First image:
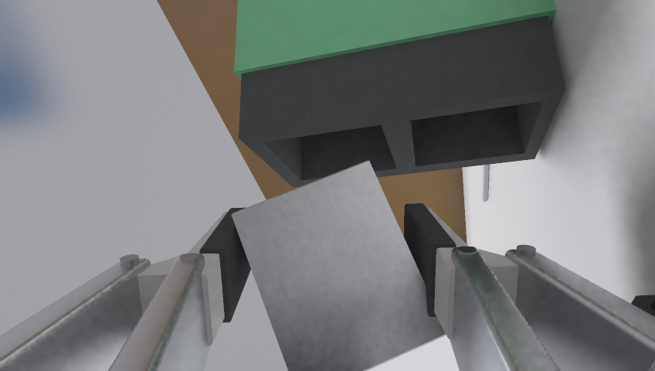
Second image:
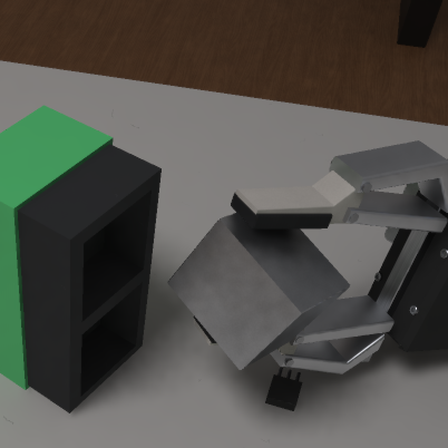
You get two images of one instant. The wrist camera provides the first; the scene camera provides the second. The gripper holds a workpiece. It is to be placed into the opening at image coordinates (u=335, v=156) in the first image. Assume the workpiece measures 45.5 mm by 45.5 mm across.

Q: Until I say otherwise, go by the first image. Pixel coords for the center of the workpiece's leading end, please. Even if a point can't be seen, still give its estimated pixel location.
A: [303, 201]
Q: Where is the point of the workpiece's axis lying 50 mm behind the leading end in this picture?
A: [359, 337]
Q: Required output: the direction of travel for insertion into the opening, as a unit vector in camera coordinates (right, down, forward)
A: [-0.03, -0.94, 0.33]
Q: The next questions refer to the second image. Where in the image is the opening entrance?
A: [116, 257]
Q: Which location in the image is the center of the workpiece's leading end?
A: [219, 240]
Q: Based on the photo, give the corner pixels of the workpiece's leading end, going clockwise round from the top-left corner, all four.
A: [219, 218], [271, 199], [219, 259], [167, 281]
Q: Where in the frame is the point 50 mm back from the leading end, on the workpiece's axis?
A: [286, 318]
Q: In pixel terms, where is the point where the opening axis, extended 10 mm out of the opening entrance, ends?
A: [132, 266]
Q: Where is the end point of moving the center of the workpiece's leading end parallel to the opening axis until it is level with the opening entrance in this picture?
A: [164, 213]
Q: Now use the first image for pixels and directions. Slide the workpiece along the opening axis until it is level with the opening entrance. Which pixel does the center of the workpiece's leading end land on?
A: [303, 119]
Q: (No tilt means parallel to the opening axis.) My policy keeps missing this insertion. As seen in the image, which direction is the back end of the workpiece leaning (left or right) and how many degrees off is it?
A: Right, 20.9 degrees
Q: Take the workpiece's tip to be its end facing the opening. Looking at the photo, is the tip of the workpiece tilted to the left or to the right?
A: To the left.
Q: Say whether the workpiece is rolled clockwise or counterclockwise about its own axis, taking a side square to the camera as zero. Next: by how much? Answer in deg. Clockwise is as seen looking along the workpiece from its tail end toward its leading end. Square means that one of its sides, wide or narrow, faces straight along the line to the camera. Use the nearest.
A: Clockwise, 2.4°
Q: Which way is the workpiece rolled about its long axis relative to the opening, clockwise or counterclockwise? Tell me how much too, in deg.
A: Clockwise, 15.3°
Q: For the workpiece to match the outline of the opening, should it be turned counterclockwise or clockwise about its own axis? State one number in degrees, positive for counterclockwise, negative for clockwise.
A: +15.3
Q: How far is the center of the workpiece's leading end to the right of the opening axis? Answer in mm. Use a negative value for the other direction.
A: -13
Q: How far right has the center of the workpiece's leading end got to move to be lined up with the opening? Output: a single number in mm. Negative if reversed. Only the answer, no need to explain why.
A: +13
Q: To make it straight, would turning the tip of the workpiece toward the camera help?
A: No
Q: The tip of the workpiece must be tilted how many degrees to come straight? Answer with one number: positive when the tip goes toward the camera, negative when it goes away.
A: -5.4°
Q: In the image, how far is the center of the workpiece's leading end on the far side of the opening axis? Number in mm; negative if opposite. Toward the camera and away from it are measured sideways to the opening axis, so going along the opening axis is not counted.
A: -37
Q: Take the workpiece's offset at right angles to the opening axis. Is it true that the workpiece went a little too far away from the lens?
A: No
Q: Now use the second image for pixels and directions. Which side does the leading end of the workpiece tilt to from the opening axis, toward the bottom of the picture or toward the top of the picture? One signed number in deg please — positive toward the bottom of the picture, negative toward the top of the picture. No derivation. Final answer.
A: -20.7
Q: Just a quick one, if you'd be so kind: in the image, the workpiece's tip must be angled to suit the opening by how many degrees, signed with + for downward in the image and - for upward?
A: +20.7°
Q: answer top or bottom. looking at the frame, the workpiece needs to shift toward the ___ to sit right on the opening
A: bottom
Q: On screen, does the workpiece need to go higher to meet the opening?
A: No
